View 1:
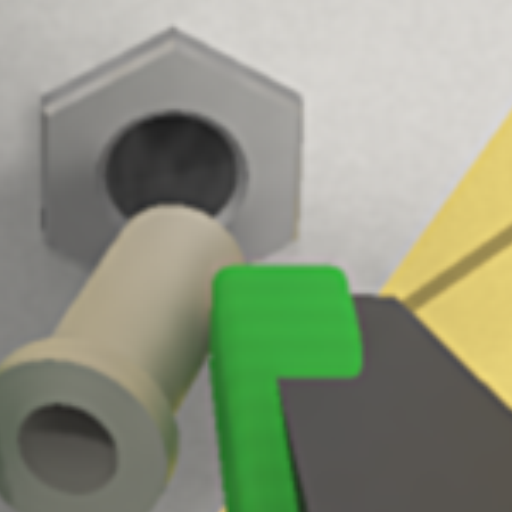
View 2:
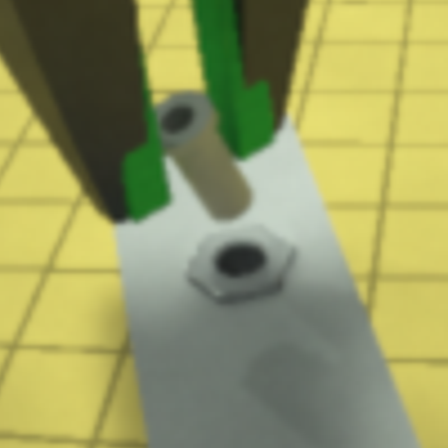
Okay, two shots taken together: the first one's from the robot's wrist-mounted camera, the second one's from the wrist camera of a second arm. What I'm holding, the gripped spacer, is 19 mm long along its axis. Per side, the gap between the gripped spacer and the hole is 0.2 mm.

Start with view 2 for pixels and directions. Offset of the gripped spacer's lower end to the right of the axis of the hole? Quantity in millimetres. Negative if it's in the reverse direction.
0
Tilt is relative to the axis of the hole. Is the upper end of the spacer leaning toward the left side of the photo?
Yes
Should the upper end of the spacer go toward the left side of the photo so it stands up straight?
No
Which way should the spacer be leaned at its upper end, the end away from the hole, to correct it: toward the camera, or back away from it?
Back away from it
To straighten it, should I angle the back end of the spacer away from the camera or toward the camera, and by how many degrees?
Away from the camera, 12 degrees
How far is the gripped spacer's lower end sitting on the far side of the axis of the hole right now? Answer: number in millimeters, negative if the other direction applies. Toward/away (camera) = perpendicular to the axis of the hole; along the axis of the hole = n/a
0
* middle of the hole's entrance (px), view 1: [171, 179]
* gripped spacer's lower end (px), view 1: [180, 266]
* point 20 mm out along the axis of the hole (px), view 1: [190, 359]
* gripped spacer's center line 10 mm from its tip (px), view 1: [123, 359]
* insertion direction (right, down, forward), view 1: [0.00, -0.45, 0.89]
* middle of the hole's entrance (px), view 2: [240, 257]
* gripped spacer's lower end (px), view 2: [229, 201]
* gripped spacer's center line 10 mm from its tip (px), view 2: [202, 158]
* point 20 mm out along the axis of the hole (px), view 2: [221, 147]
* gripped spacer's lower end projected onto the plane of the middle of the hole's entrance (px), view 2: [239, 257]
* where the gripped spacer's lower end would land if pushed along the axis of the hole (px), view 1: [171, 177]
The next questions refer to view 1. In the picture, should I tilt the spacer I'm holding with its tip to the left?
Yes
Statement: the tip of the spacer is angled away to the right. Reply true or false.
true
